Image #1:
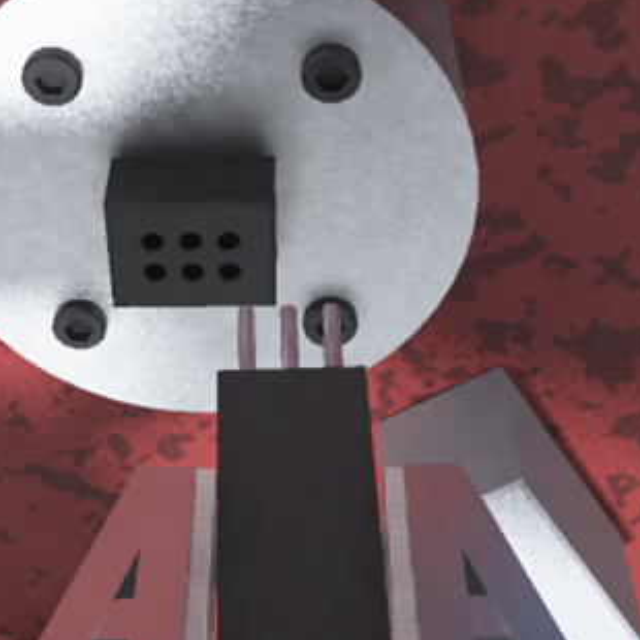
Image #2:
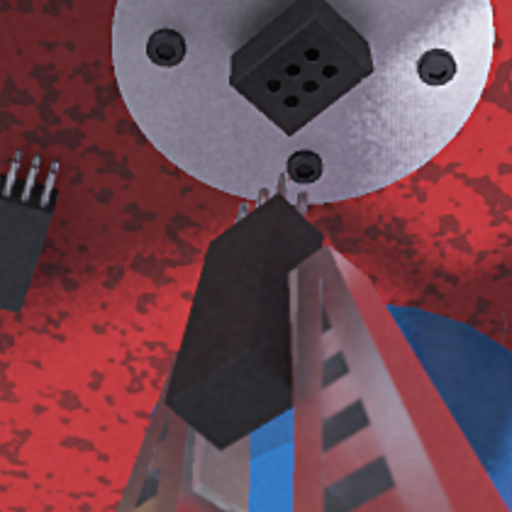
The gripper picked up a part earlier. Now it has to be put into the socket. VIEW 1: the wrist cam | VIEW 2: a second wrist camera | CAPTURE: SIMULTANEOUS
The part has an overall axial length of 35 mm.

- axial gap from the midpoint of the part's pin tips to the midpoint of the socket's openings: 14.9 mm
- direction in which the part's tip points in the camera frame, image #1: [-0.03, -0.66, 0.75]
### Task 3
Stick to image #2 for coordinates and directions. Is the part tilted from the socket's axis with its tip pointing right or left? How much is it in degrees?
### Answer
right, 7°
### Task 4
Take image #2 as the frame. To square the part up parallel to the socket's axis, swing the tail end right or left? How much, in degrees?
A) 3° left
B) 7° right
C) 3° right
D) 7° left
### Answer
B
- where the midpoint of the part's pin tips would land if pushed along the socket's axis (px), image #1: (288, 223)
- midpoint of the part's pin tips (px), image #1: (288, 324)
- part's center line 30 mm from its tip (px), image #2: (241, 364)
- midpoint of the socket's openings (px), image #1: (191, 258)
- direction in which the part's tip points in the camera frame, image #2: [0.12, -0.47, 0.87]
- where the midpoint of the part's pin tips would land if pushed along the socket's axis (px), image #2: (272, 134)
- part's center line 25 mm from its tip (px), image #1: (300, 582)
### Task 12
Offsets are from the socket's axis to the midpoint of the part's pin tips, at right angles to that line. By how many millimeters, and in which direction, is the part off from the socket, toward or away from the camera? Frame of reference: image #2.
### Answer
8.8 mm away from the camera
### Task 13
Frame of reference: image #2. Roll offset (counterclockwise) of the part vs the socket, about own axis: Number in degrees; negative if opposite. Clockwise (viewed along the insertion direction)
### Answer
0
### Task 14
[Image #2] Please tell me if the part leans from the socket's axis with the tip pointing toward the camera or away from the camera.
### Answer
away
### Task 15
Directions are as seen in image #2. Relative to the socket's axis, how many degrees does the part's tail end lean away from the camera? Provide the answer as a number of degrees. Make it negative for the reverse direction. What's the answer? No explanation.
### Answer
-5
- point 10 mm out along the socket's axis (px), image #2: (304, 120)
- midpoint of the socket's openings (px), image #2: (301, 79)
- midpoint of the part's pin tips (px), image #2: (273, 200)
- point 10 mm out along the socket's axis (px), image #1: (185, 325)
